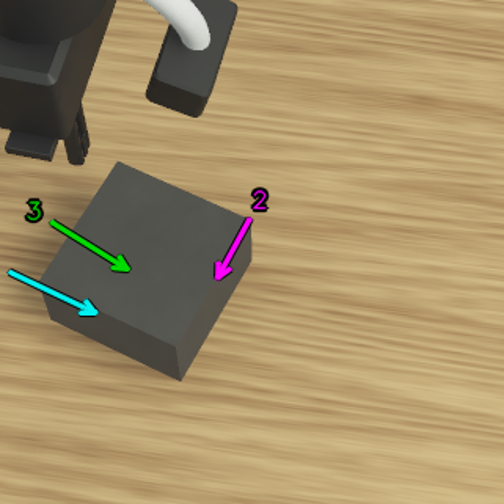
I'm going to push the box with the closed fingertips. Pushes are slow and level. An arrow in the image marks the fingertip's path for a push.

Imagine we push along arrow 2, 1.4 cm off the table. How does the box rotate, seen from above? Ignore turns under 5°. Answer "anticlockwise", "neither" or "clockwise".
clockwise
